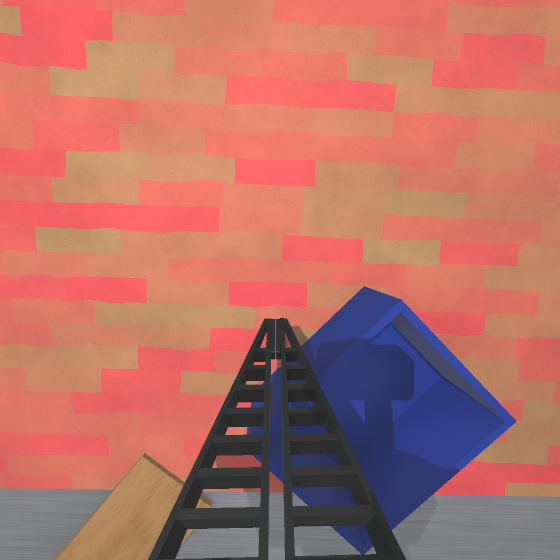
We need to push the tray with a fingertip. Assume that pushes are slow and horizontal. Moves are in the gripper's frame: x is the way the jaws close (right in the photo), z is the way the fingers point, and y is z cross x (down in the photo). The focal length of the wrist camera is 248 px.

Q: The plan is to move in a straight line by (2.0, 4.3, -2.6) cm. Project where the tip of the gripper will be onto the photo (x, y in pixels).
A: (312, 411)

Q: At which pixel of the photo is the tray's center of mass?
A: (360, 399)

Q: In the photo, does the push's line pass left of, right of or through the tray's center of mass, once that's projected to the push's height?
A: Left of it

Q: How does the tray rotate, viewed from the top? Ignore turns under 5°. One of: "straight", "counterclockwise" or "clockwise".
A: counterclockwise
